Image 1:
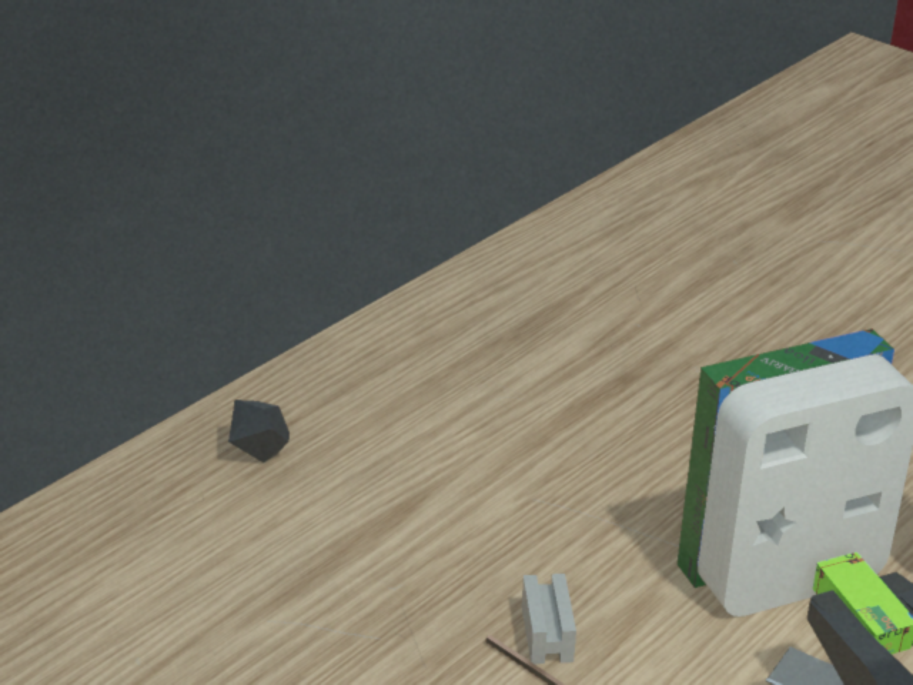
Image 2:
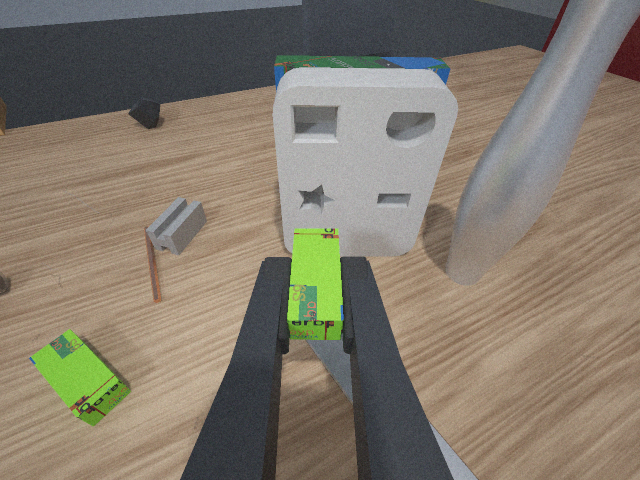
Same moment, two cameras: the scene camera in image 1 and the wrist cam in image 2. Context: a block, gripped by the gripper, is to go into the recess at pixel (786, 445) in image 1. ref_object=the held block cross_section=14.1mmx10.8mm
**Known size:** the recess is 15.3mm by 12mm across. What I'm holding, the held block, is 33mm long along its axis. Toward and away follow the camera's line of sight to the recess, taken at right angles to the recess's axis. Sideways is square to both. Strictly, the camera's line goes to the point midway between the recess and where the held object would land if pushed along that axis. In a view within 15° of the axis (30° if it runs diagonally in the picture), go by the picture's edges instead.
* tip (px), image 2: (316, 239)
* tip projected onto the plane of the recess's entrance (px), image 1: (778, 504)
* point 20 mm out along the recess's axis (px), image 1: (820, 483)
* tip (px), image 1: (834, 569)
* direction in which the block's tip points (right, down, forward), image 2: [0.00, -0.72, 0.70]
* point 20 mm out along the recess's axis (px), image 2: (315, 154)

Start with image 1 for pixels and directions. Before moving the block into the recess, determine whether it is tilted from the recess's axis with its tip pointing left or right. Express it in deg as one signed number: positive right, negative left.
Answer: 1
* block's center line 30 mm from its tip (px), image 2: (315, 319)
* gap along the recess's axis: 33 mm
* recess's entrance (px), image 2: (315, 124)
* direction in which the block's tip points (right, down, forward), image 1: [-0.36, -0.53, 0.76]
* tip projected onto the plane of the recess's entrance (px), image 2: (315, 181)

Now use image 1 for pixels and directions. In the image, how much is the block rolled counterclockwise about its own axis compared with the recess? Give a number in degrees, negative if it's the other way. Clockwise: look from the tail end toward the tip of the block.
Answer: 1
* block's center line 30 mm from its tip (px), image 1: (887, 634)
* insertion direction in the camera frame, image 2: [-0.01, -0.71, 0.70]
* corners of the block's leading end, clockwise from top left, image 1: (816, 562), (856, 551), (851, 577), (811, 588)

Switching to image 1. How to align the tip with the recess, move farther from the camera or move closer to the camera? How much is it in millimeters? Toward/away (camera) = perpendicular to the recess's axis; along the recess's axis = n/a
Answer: closer, 19 mm

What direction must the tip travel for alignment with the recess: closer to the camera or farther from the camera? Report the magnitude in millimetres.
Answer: closer, 19 mm
